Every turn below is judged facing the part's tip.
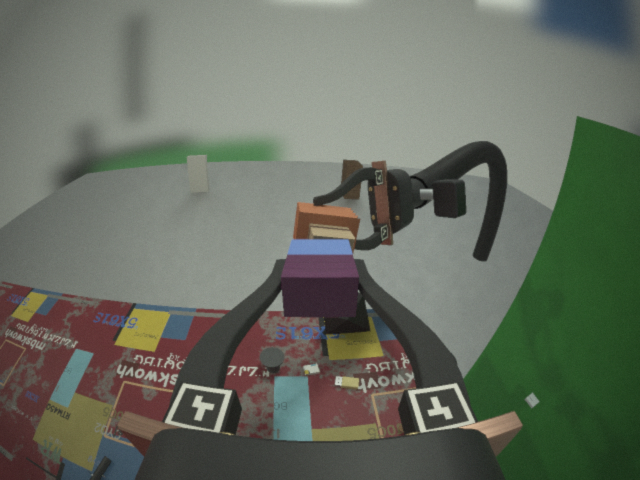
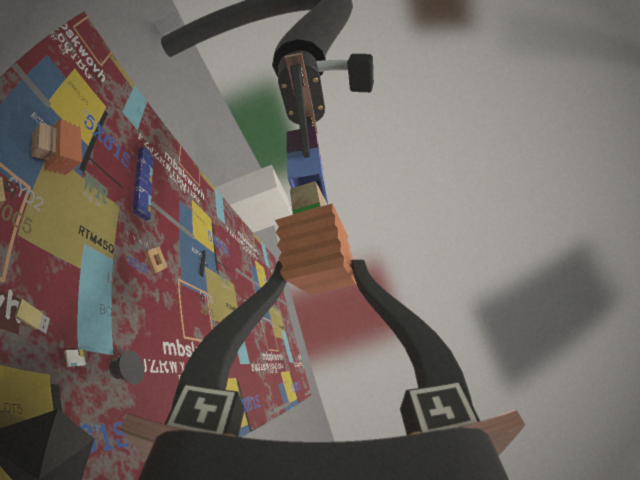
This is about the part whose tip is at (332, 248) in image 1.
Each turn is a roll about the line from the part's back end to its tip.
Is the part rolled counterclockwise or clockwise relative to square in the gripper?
Clockwise
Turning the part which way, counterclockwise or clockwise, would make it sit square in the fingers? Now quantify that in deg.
15° counterclockwise
